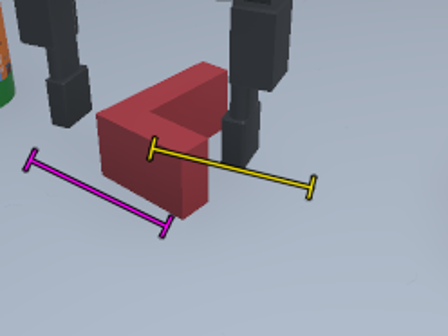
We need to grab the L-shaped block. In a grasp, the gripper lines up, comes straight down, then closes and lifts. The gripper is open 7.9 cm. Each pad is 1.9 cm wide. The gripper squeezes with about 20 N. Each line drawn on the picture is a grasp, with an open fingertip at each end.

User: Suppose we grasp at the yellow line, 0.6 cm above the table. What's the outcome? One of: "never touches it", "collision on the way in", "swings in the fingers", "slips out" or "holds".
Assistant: collision on the way in
